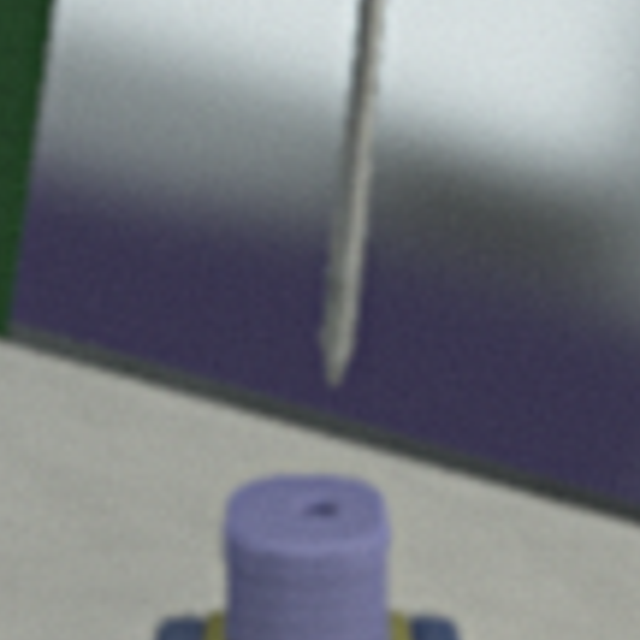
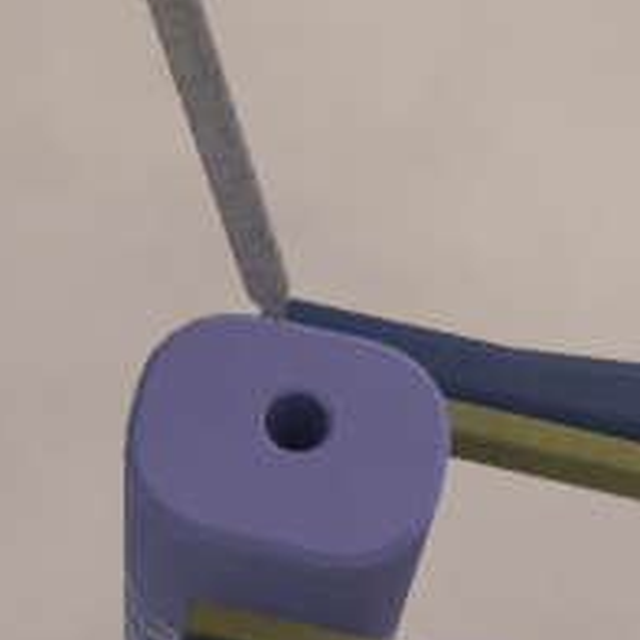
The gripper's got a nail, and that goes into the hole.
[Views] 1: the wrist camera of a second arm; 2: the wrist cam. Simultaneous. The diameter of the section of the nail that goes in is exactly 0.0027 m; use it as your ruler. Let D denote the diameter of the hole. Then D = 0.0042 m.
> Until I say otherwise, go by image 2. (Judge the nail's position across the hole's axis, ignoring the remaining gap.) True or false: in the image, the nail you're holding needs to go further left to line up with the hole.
False
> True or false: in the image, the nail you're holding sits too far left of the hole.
True
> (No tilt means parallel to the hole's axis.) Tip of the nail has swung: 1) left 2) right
2
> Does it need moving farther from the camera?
No.
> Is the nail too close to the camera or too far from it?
Too far
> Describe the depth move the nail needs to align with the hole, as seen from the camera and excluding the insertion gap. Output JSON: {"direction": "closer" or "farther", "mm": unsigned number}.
{"direction": "closer", "mm": 2}
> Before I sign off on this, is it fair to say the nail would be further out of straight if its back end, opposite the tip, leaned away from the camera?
Yes
